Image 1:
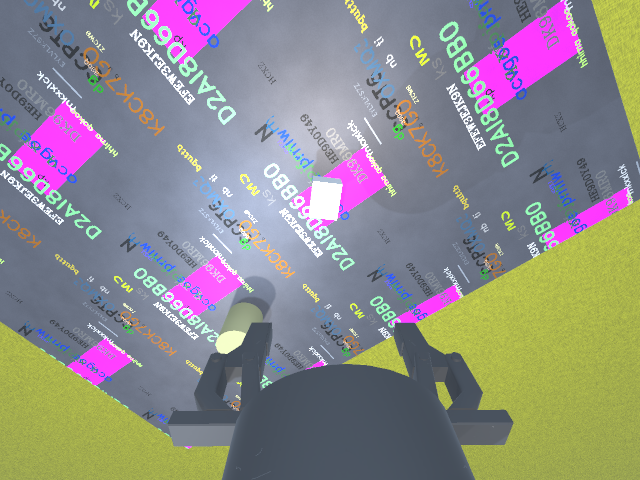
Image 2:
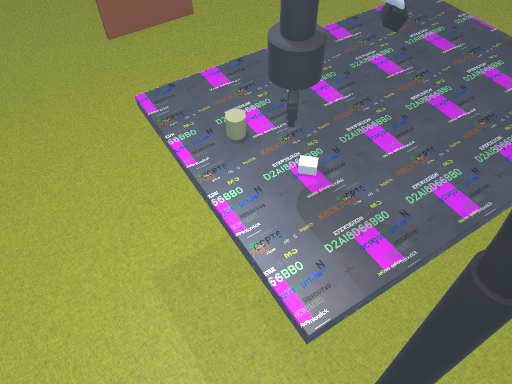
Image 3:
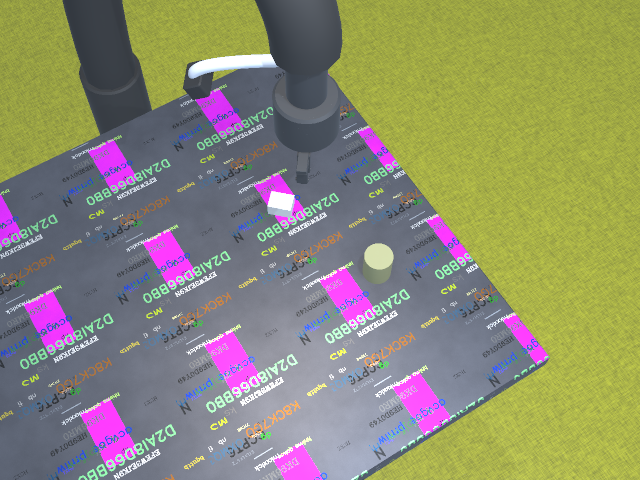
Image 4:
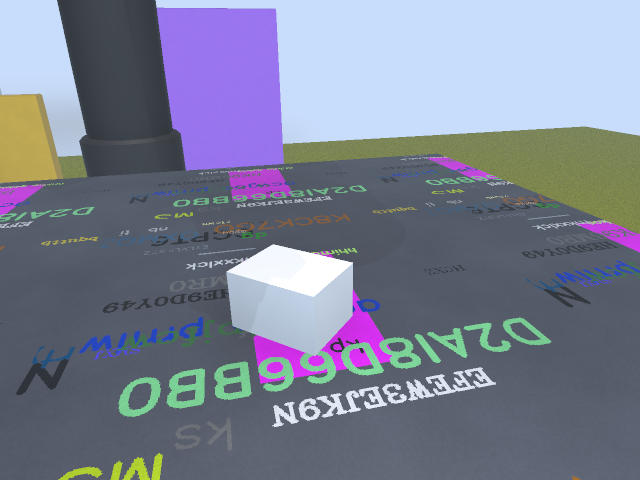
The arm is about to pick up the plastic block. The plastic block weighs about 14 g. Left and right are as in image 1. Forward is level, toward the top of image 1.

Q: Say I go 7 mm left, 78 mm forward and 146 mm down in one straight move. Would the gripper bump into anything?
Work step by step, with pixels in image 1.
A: Path of the gripper's tip: [333, 329] to [318, 145]
Height above the table: 139 mm to -8 mm
After 159 mm, a finger hits the table at [358, 145].
Answer: Yes.
